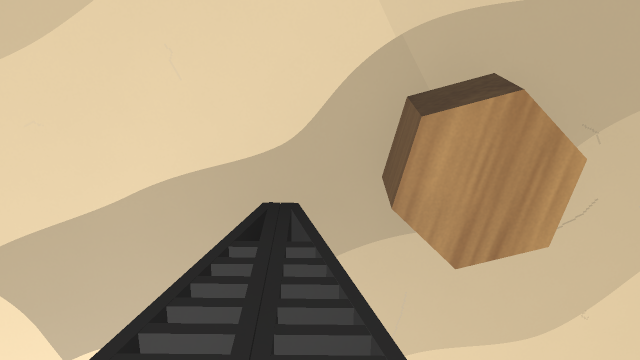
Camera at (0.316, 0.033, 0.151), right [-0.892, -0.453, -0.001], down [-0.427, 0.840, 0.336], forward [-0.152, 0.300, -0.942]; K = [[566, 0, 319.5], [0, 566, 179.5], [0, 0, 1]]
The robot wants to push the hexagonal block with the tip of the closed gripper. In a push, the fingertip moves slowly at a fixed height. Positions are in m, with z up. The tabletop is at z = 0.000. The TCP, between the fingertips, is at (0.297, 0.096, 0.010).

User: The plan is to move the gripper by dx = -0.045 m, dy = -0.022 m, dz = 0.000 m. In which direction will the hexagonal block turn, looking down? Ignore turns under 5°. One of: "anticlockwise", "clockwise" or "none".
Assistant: anticlockwise
